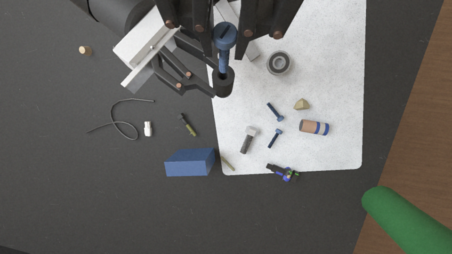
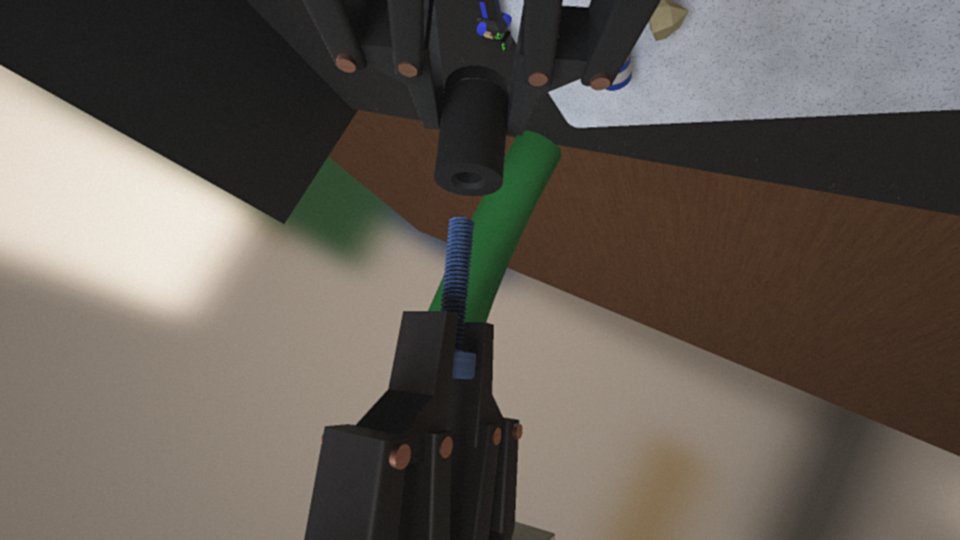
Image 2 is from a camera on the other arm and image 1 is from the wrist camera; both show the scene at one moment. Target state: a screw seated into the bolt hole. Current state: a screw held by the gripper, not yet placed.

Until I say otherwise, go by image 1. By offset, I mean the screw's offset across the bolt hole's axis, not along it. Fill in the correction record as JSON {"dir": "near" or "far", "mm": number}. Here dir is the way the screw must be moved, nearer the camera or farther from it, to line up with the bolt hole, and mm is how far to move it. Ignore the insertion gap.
{"dir": "far", "mm": 1.1}
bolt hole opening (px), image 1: [223, 75]
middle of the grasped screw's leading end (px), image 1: [223, 69]
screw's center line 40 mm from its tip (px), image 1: [224, 38]
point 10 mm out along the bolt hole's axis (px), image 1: [223, 69]
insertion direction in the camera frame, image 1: [-0.02, 0.16, 0.99]
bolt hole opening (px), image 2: [468, 181]
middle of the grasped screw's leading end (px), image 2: [461, 221]
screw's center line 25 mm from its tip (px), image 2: [454, 301]
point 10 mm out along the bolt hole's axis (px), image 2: [465, 210]
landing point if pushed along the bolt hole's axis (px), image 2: [465, 181]
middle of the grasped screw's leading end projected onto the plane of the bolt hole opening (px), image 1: [223, 76]
